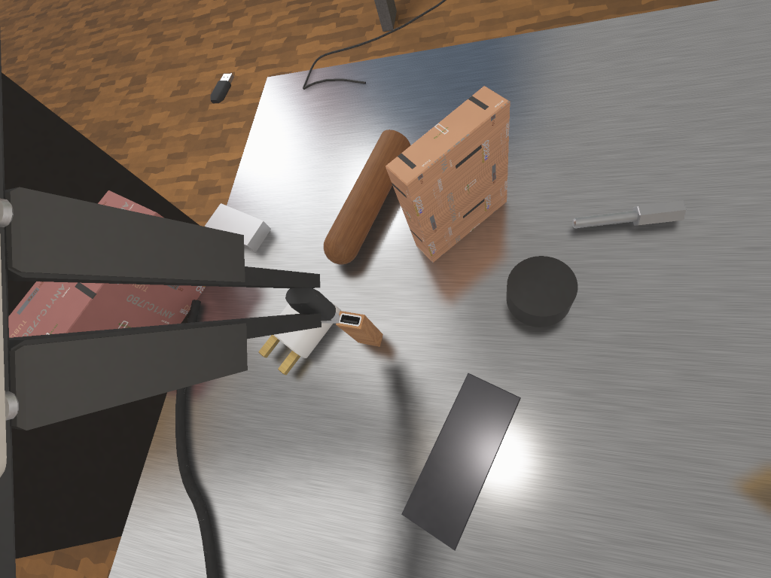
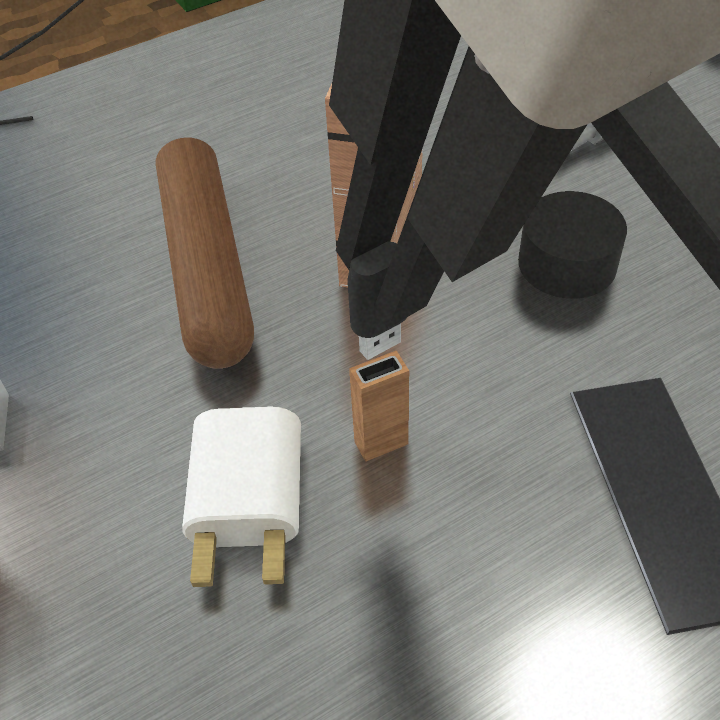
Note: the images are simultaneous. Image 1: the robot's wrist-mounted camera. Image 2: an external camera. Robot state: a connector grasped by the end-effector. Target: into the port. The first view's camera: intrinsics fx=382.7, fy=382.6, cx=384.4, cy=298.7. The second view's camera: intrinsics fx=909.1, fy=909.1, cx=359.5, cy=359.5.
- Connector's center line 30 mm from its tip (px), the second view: (378, 275)
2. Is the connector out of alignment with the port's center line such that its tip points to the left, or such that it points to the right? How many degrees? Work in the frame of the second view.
0.0 degrees
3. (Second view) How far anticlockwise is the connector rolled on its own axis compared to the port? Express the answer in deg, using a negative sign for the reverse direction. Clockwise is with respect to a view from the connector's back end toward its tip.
9.0
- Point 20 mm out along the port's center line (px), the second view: (377, 328)
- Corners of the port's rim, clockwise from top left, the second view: (358, 370), (393, 357), (400, 368), (364, 381)
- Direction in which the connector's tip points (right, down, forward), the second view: [0.04, 0.63, 0.78]
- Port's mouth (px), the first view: (350, 319)
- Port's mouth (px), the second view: (379, 369)
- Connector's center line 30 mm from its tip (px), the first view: (305, 300)
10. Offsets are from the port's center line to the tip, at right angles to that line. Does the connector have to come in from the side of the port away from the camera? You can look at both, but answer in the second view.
No
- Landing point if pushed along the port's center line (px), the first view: (343, 330)
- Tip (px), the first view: (329, 319)
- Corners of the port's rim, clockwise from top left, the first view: (342, 314), (360, 317), (358, 325), (339, 321)
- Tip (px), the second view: (380, 346)
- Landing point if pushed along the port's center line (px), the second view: (381, 388)
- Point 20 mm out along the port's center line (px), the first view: (337, 308)
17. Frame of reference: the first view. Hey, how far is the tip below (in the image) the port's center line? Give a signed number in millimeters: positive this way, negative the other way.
6
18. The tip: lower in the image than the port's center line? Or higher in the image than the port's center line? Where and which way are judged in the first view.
Lower
